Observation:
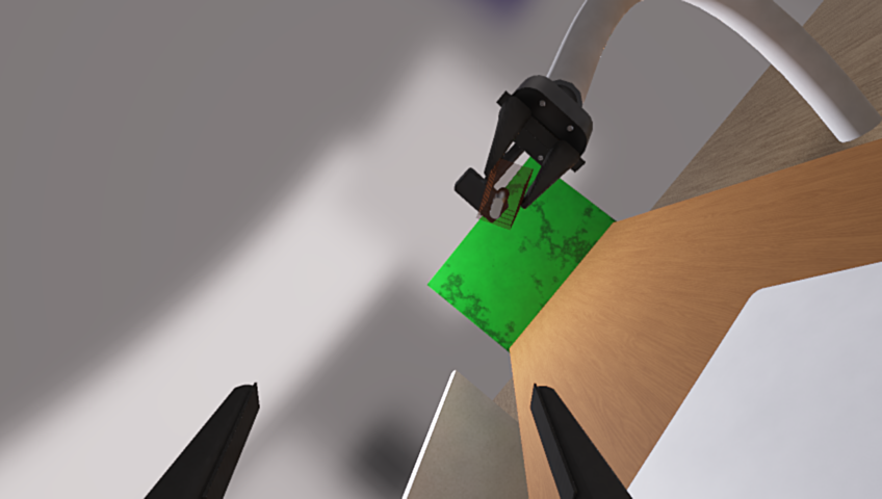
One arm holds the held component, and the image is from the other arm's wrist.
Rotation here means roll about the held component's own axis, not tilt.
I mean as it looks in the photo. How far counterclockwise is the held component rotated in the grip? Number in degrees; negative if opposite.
24
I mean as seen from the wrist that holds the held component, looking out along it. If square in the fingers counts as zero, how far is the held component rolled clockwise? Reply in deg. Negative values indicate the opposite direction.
24
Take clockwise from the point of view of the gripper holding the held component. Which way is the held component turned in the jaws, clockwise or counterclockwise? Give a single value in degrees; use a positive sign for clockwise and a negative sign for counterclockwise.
24
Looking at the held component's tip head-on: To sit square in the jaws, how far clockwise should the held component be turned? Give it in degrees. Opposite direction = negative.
24
